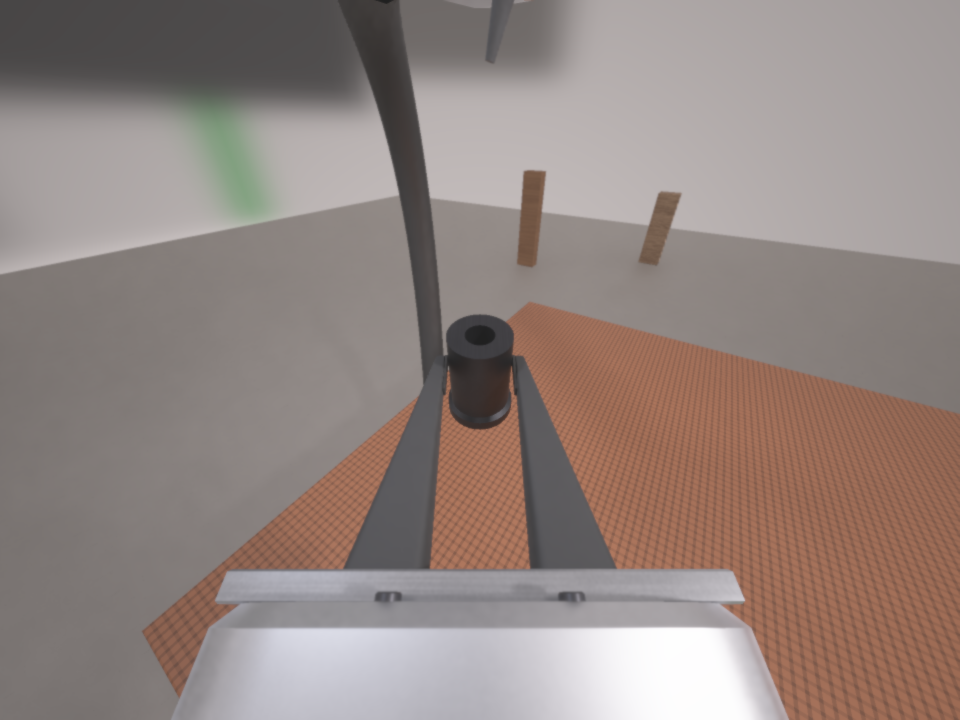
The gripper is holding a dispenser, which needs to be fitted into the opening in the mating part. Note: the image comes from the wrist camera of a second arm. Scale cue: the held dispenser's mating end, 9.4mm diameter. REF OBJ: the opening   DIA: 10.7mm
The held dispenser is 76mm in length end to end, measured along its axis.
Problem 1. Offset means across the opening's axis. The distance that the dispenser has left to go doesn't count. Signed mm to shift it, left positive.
2 mm
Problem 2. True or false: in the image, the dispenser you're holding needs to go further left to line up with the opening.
True
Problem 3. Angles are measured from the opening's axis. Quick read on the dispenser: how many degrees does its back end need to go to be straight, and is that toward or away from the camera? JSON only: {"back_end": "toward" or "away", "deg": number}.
{"back_end": "toward", "deg": 10}
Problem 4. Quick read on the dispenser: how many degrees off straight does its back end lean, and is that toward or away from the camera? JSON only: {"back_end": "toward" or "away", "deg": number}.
{"back_end": "away", "deg": 10}
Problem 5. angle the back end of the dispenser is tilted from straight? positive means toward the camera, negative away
-10°
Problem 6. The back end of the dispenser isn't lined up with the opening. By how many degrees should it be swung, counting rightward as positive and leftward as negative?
-15°
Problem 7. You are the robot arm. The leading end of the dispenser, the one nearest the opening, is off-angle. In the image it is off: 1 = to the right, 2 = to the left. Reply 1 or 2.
2
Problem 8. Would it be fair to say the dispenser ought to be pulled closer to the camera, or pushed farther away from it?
pulled
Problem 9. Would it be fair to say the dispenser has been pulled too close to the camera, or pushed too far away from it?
pushed
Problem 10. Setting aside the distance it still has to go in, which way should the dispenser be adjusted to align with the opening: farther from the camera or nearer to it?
Nearer
